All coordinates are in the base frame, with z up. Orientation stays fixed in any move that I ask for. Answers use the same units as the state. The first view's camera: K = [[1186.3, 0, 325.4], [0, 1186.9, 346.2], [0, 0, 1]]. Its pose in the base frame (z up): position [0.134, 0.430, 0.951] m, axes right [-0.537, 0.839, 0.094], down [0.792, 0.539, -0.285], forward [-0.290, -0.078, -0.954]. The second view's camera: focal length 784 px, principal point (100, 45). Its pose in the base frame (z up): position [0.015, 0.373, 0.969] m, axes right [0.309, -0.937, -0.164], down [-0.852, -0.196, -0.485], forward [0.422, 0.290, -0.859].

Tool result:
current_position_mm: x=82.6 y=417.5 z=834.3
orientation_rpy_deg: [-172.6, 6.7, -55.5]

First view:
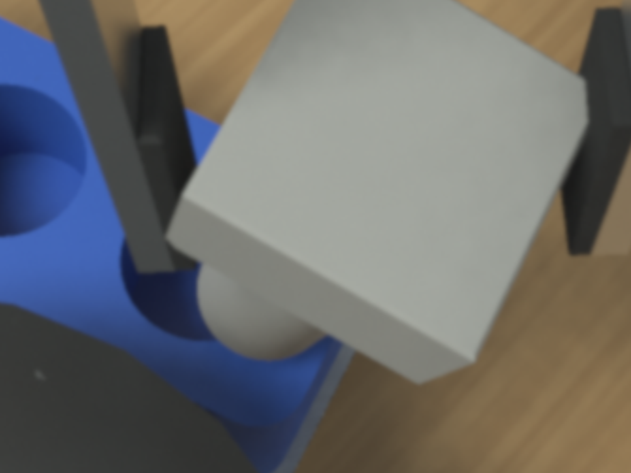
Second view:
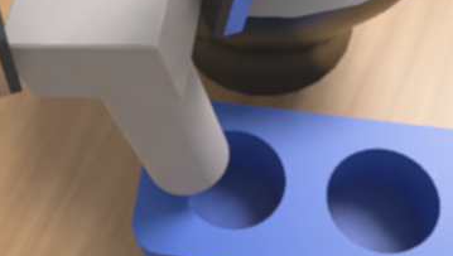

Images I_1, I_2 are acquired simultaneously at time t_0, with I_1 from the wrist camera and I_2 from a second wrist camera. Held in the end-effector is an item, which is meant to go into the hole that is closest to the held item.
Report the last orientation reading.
[-172.6, 6.7, -55.5]

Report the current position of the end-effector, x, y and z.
x=82.6 y=417.5 z=834.3

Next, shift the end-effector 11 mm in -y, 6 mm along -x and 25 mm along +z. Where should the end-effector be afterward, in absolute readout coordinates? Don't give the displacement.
x=76.6 y=406.5 z=859.3
